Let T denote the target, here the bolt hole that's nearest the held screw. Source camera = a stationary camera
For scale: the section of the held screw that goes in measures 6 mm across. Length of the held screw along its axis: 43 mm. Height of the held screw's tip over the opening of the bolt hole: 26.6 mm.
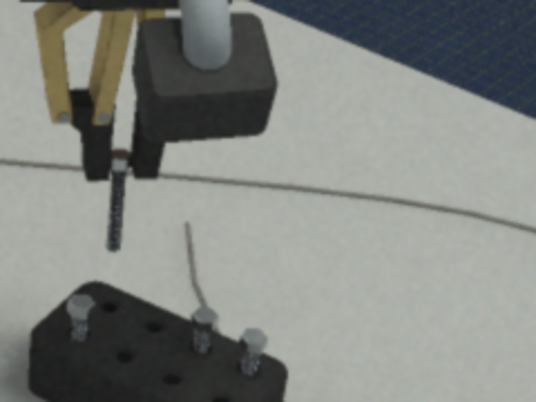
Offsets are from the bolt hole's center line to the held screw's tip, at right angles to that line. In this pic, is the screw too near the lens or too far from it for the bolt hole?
Too far
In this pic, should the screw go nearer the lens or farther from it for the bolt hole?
Nearer
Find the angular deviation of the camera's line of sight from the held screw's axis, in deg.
59°
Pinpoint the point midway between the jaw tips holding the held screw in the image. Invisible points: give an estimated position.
[119, 171]
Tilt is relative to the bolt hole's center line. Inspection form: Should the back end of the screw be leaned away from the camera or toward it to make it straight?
The back end should be leaned 5° toward the camera.
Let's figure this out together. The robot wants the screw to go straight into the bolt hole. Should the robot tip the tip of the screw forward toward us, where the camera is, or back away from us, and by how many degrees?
Back away from us, 5 degrees.
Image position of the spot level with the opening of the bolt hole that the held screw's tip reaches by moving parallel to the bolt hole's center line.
[108, 301]
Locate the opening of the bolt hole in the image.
[109, 305]
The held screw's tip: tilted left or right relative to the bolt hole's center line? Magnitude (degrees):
right, 1°
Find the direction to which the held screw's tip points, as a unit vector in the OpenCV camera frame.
[-0.05, 0.89, 0.45]
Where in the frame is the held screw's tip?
[113, 248]
